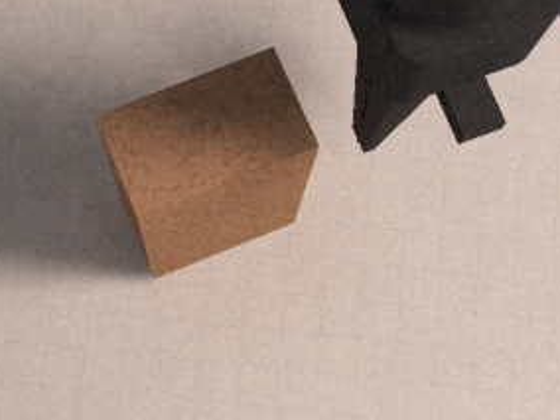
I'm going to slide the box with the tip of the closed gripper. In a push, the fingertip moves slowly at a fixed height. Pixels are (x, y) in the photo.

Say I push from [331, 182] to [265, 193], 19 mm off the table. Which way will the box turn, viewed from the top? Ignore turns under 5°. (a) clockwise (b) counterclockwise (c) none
c
